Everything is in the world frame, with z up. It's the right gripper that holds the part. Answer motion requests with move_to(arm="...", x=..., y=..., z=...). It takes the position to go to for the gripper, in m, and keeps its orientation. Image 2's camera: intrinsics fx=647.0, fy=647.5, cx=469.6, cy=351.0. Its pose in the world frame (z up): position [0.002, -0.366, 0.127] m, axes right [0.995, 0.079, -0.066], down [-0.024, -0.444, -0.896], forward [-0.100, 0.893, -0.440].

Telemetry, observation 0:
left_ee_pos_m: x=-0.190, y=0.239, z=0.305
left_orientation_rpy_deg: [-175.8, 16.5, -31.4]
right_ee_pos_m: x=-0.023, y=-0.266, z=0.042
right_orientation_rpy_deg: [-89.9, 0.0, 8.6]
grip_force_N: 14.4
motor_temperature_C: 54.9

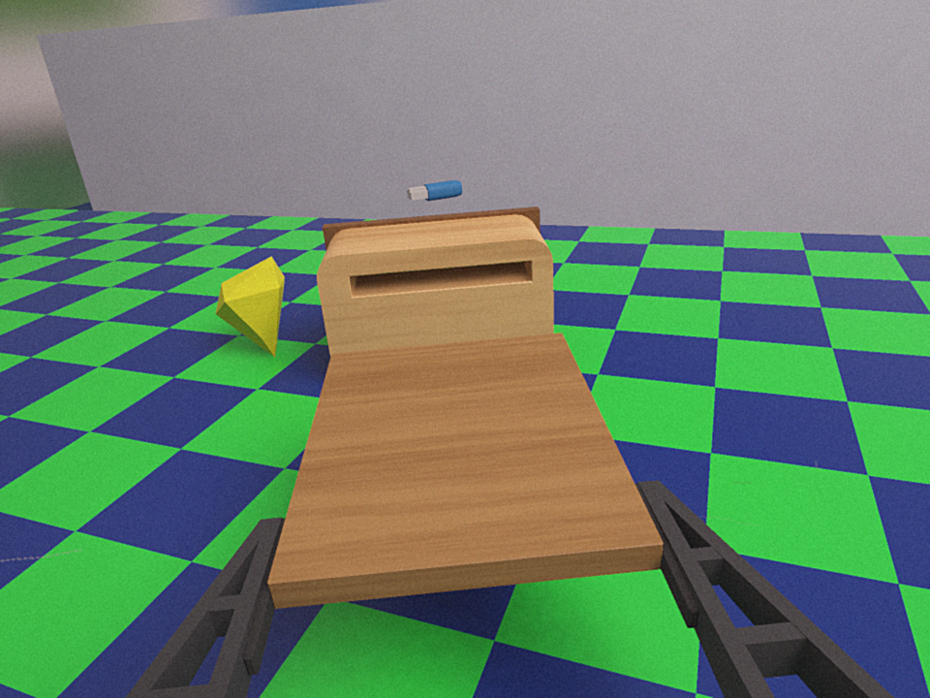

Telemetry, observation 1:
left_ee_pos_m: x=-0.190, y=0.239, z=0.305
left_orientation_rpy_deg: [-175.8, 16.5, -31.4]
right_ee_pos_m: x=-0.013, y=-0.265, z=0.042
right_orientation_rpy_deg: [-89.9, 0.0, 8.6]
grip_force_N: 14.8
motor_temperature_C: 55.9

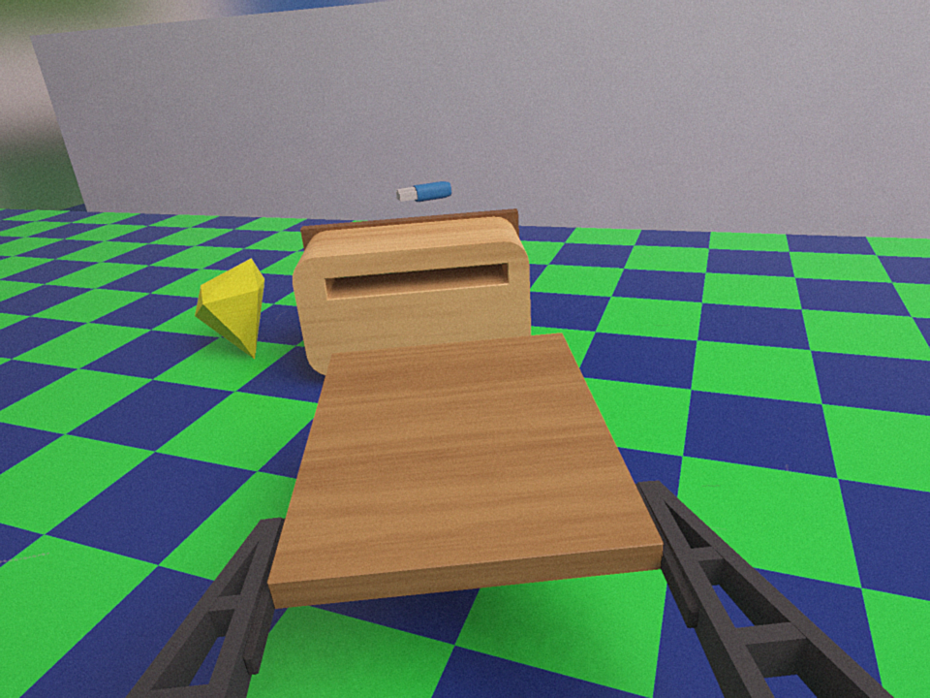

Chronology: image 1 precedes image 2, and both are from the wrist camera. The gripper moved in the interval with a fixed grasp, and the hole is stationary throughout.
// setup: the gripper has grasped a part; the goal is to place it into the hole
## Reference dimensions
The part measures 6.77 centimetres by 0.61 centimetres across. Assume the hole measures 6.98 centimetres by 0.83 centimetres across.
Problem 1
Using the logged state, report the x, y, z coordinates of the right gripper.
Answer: x=-0.013, y=-0.265, z=0.042
